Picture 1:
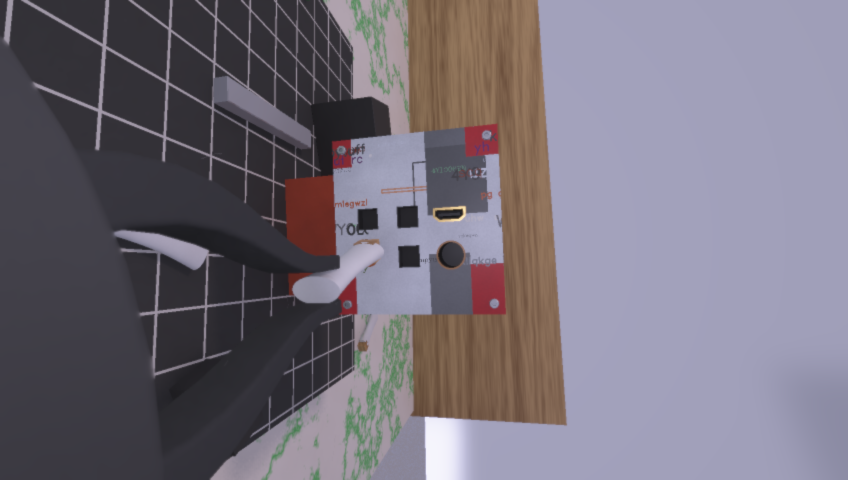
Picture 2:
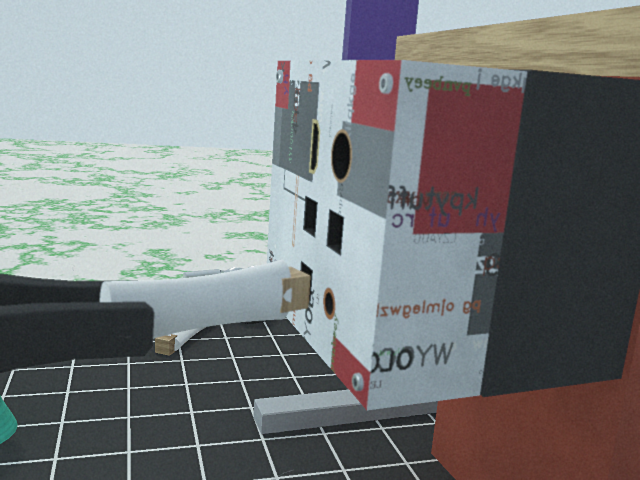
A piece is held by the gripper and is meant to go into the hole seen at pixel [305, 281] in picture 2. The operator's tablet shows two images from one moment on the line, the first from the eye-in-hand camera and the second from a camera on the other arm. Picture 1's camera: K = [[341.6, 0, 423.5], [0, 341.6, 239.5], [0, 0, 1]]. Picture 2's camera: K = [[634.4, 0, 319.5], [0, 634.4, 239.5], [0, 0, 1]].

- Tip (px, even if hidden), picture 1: (370, 248)
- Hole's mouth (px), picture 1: (367, 219)
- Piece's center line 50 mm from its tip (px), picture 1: (325, 282)
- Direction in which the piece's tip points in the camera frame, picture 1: [0.19, -0.23, 0.95]
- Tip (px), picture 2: (300, 286)
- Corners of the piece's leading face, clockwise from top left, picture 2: (292, 267), (310, 276), (308, 307), (291, 297)
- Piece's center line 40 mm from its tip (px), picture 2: (173, 306)
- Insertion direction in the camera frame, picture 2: [0.93, -0.02, 0.37]
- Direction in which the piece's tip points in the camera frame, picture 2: [0.82, -0.09, 0.57]
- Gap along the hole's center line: 7.7 mm
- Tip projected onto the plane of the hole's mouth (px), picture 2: (324, 285)
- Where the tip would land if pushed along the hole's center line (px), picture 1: (376, 248)
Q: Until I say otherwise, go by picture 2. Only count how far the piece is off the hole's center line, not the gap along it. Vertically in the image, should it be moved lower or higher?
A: Higher
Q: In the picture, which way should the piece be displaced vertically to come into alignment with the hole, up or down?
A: Up
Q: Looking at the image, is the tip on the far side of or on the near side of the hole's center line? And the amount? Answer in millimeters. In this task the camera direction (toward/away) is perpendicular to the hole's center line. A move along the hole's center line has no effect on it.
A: Near side, 16.3 mm
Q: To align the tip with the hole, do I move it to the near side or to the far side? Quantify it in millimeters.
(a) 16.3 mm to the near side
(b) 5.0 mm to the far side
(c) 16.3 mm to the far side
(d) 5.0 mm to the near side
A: c
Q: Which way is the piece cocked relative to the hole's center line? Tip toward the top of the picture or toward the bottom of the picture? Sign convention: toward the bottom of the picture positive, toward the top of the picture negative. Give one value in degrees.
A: -5
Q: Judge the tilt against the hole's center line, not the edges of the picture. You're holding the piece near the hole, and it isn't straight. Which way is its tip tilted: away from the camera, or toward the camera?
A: away
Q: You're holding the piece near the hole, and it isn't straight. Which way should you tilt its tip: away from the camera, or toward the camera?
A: toward
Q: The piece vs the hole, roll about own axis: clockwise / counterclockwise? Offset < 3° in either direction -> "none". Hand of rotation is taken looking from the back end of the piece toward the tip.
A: none
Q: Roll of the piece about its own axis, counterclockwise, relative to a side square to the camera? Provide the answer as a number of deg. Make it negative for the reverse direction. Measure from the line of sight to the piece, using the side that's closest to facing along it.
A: -22
